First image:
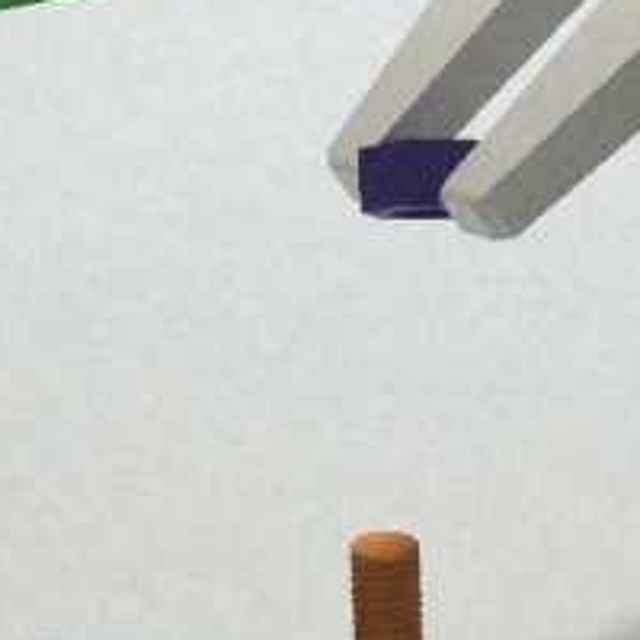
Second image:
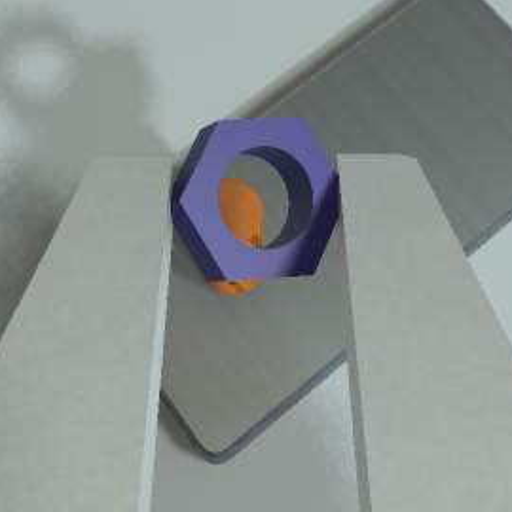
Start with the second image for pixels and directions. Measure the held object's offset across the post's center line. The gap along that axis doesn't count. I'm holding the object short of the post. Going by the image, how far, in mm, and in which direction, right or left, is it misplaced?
2.2 mm, right

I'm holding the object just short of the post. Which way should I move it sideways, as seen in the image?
Left.

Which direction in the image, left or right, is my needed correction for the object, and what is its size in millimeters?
Left, 2.2 mm

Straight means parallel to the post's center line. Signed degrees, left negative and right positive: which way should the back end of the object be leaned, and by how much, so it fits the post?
-16°

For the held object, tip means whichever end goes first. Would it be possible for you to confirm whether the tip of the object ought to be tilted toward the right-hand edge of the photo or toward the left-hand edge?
It ought to be tilted toward the right-hand edge.

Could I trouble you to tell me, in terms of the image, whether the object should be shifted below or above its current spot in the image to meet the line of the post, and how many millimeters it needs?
Above, 9.2 mm

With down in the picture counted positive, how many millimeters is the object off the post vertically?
9.2 mm

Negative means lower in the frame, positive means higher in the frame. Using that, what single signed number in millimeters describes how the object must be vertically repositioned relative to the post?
+9.2 mm

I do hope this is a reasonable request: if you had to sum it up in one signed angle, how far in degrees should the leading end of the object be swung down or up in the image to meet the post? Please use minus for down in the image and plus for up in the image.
-12°

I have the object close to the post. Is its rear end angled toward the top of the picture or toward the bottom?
Bottom
